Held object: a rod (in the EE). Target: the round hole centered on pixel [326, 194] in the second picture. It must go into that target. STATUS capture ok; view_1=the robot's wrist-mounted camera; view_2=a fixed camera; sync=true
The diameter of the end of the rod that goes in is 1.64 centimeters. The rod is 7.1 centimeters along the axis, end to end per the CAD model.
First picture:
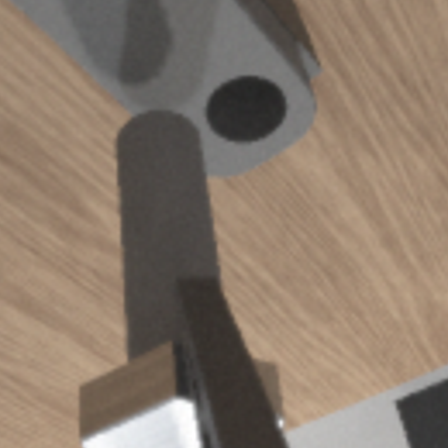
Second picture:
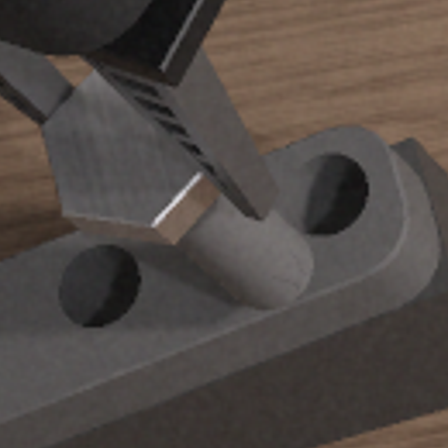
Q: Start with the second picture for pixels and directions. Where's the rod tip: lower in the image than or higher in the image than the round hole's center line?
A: Lower

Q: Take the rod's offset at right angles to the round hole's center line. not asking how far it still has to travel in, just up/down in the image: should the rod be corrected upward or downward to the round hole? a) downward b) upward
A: b

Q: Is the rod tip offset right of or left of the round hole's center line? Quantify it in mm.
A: 6.4 mm left

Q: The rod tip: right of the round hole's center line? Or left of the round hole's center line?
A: Left

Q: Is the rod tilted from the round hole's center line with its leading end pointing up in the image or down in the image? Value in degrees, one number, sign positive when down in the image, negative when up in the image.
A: -1

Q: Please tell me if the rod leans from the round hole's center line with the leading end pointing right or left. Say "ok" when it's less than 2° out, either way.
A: Left

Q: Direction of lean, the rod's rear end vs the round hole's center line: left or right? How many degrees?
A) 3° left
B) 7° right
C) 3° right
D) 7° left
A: C
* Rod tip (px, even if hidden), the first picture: x=157, y=136
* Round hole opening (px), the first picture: x=246, y=110
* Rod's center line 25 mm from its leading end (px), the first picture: x=167, y=229
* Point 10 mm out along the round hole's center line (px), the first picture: x=254, y=140
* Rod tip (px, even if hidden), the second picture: x=274, y=271
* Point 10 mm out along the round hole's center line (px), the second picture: x=307, y=176
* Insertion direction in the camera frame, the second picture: [0.23, 0.36, 0.91]
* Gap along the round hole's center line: 7.8 mm
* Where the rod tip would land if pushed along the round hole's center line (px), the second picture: x=289, y=285
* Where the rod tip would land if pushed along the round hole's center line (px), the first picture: x=154, y=112

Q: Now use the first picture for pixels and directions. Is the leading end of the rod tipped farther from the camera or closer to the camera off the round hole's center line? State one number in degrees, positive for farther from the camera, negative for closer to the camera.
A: -3

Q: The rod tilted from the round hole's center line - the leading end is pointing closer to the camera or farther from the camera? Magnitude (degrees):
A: 3° closer
